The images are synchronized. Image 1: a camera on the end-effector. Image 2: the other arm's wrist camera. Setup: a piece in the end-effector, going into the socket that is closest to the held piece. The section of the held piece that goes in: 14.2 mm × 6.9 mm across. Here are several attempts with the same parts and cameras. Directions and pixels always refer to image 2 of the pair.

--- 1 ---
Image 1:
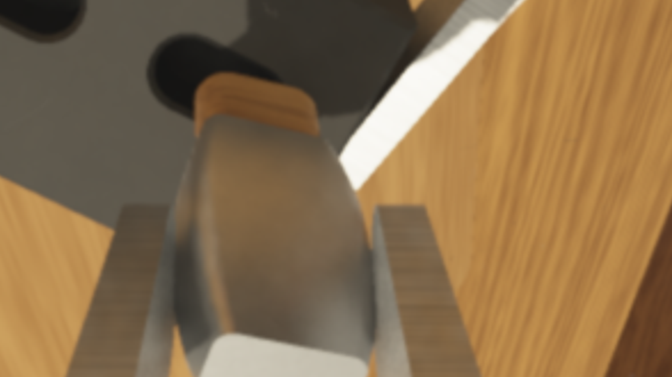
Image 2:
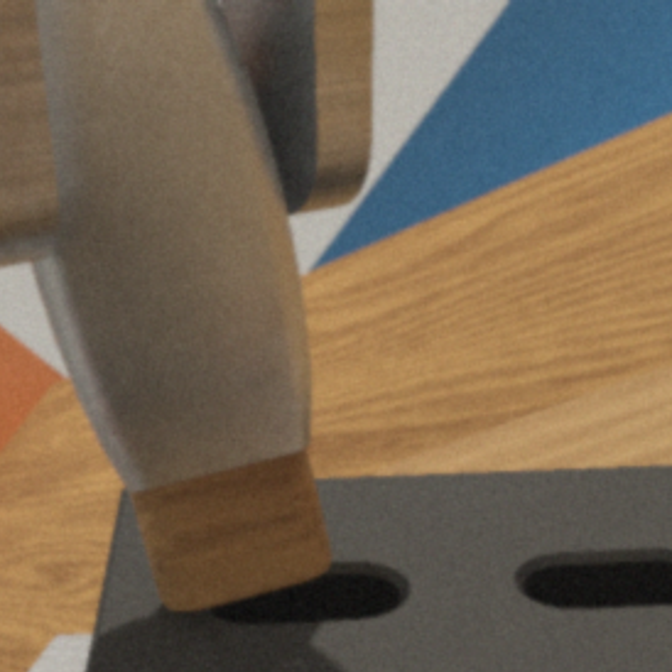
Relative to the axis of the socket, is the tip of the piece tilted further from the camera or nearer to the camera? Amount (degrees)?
nearer, 11.0 degrees

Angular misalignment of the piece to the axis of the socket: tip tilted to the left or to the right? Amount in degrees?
right, 10.0 degrees

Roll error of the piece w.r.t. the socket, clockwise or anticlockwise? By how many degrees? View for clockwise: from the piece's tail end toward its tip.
anticlockwise, 10.2 degrees

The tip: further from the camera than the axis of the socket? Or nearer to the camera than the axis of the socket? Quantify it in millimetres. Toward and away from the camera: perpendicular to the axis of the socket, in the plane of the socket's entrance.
nearer, 1 mm
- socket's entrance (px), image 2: (305, 591)
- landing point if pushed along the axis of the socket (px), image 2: (249, 599)

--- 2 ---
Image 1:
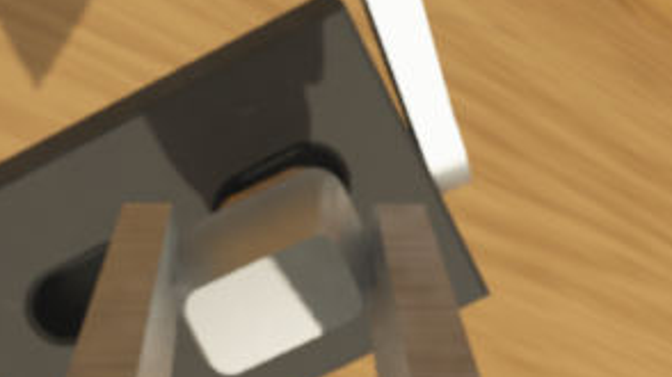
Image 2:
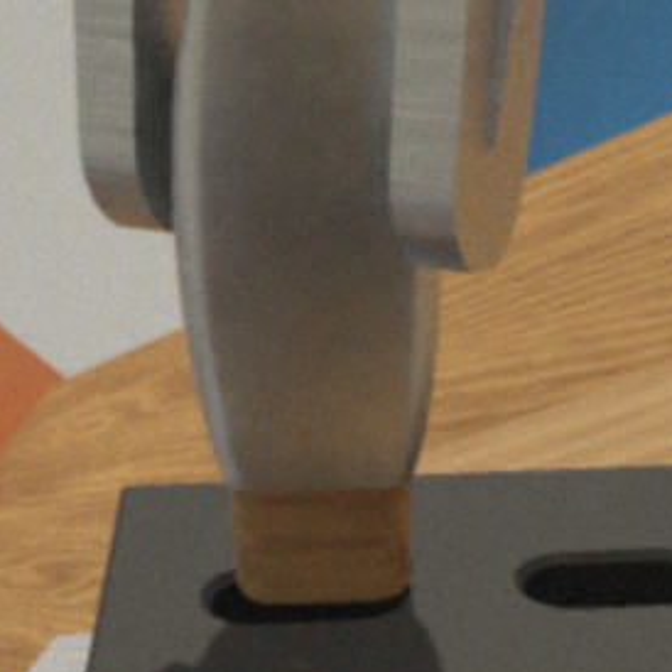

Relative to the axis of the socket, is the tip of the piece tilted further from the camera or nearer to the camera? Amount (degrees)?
0.0 degrees

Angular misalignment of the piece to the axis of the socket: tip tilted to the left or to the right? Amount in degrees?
0.0 degrees

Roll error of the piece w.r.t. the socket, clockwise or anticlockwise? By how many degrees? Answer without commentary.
clockwise, 1.5 degrees

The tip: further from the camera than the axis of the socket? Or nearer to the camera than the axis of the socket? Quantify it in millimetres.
further, 1 mm
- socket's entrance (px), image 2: (305, 591)
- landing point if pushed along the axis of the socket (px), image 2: (325, 586)

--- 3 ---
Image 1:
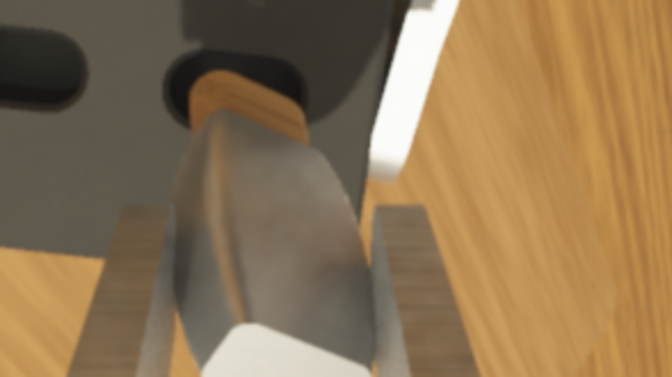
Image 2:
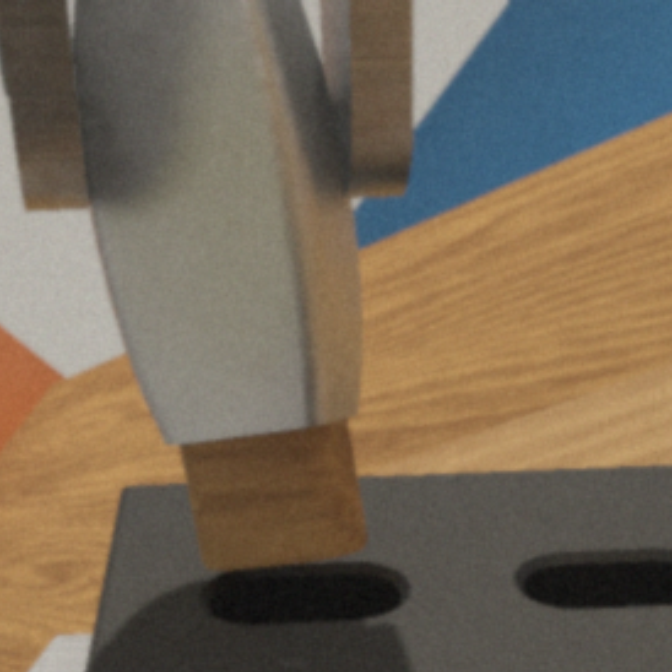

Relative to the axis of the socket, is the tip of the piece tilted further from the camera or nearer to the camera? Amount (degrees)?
nearer, 19.8 degrees

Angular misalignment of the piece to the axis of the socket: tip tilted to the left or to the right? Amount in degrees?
right, 6.9 degrees

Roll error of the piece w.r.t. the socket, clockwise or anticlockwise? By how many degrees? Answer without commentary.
clockwise, 22.9 degrees

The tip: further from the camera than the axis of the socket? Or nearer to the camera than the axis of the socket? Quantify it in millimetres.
further, 1 mm
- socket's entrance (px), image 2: (305, 591)
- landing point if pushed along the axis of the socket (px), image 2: (287, 587)

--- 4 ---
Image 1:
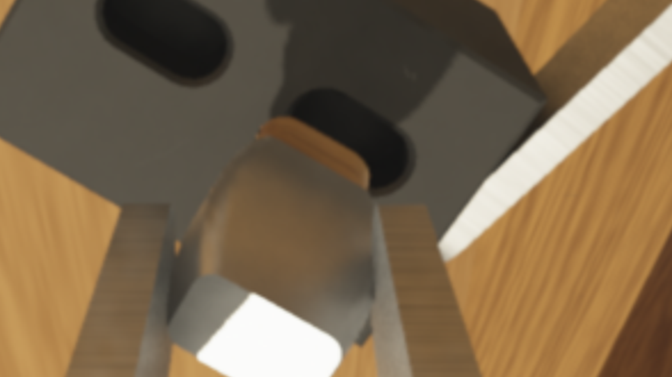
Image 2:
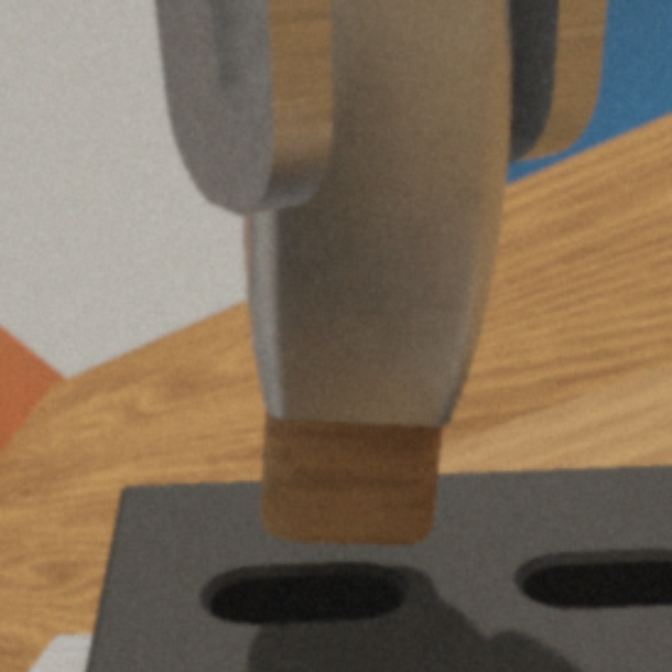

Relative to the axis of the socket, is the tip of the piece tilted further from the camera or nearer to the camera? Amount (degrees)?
nearer, 5.2 degrees

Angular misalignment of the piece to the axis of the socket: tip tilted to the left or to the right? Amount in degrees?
left, 6.1 degrees

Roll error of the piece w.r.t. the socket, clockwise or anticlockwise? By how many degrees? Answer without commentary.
anticlockwise, 3.6 degrees

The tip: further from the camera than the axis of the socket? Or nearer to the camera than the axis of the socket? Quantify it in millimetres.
further, 3 mm
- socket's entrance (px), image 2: (305, 591)
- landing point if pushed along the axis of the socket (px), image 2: (347, 573)

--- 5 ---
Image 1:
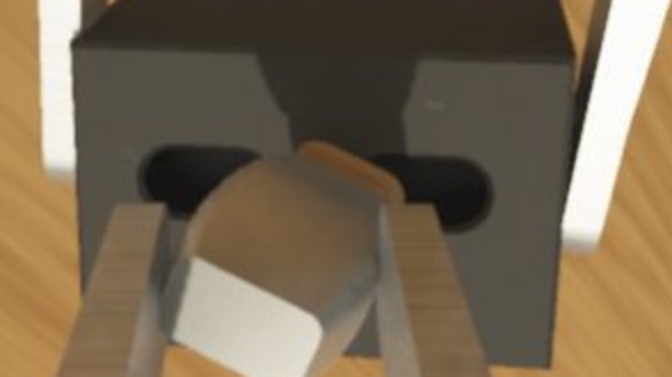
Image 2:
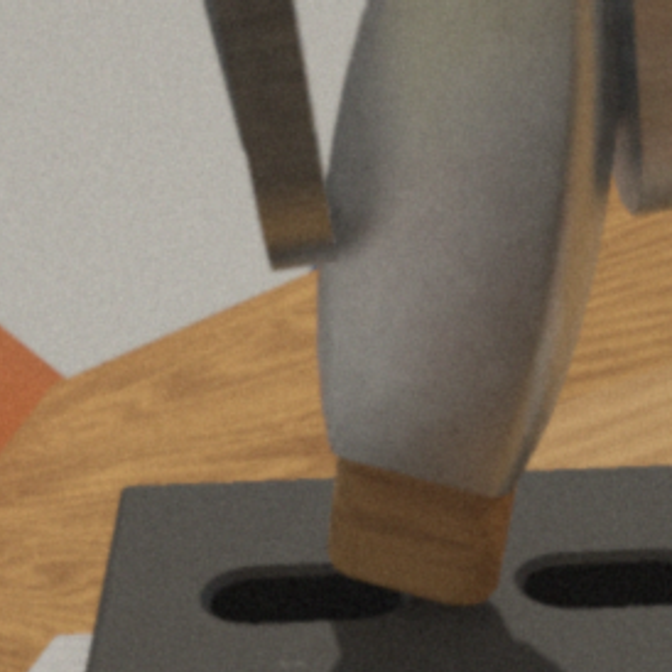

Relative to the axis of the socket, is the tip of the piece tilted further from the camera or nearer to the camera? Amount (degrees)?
further, 1.9 degrees

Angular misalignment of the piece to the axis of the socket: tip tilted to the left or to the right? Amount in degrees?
left, 7.9 degrees

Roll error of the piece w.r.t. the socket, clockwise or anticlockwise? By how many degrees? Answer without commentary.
clockwise, 22.0 degrees

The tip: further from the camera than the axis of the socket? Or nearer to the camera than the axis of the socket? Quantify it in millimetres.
nearer, 2 mm
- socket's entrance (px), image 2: (305, 591)
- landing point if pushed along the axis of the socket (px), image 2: (412, 598)
